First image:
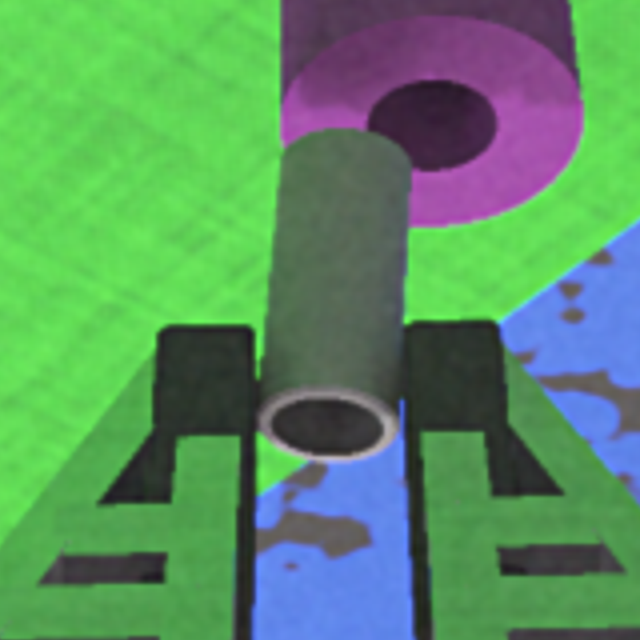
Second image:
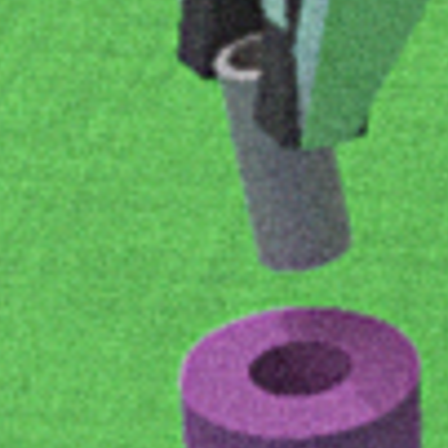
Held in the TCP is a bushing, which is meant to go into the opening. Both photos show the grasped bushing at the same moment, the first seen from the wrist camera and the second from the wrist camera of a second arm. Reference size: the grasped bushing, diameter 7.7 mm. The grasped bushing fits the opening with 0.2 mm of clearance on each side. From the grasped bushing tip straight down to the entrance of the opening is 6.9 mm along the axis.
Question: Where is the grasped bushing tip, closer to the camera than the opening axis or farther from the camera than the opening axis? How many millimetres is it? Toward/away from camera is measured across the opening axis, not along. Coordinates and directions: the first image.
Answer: closer, 4.0 mm
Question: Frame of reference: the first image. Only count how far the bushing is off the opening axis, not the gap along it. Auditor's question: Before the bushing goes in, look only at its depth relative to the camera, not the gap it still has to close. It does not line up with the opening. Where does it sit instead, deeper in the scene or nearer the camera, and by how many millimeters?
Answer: Nearer the camera, 4.0 mm
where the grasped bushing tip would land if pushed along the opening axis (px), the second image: [309, 323]
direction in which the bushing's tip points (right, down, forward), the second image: [0.15, 0.92, 0.36]
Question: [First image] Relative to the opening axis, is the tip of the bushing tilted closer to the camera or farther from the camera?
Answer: closer
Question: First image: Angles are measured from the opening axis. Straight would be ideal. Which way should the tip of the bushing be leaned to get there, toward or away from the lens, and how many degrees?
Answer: Away from the lens, 6°
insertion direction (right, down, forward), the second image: [0.01, 0.93, 0.37]
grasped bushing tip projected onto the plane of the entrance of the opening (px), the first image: [343, 84]
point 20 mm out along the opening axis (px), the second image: [287, 138]
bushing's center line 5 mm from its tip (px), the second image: [293, 191]
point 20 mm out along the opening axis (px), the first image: [447, 388]
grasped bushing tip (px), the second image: [305, 247]
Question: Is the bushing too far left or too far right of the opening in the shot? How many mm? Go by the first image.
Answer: Left, 5.3 mm
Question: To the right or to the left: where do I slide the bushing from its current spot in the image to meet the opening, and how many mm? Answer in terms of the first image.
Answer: To the right, 5.3 mm
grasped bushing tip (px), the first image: [345, 168]
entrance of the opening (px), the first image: [432, 126]
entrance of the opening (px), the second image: [300, 368]
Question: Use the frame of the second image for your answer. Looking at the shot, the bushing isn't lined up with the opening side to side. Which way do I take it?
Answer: Left
